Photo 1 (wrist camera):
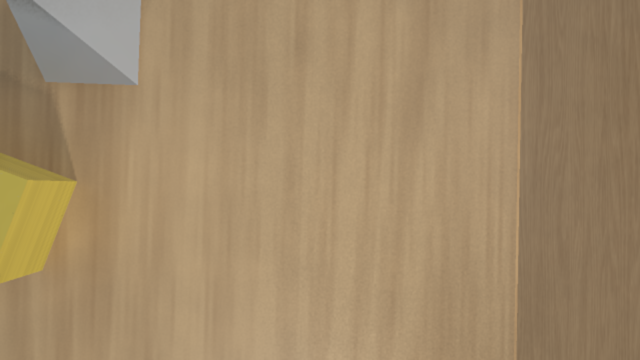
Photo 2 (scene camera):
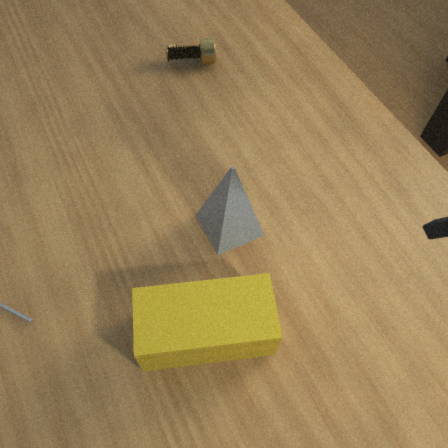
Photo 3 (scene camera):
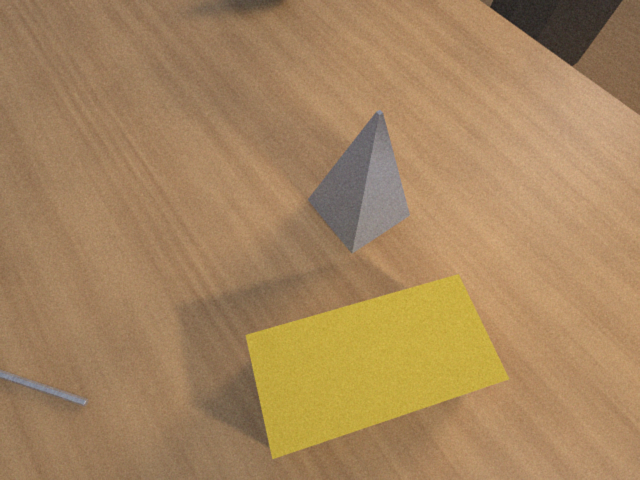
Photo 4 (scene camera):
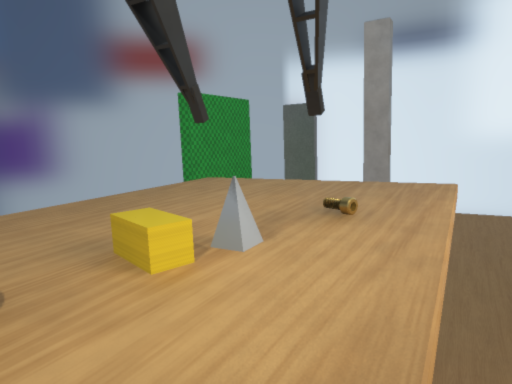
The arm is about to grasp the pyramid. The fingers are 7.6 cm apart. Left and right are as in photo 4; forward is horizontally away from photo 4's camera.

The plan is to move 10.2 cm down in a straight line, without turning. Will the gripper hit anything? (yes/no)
no
